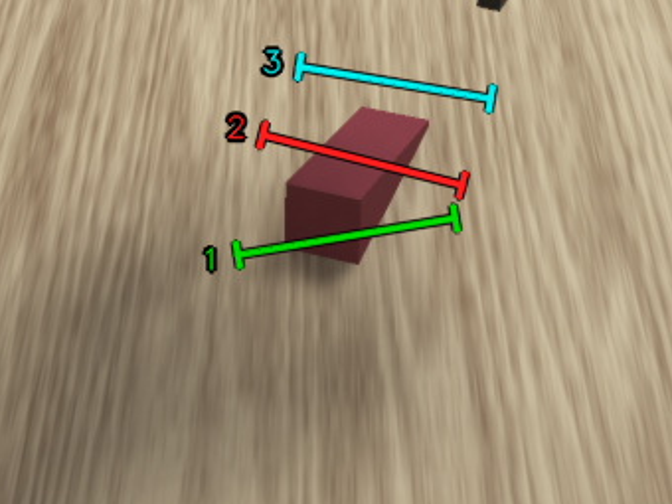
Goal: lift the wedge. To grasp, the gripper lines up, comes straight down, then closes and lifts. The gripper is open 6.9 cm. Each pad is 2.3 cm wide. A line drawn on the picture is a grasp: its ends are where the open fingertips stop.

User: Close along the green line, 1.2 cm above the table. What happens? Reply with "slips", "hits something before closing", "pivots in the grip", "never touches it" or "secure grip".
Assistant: slips
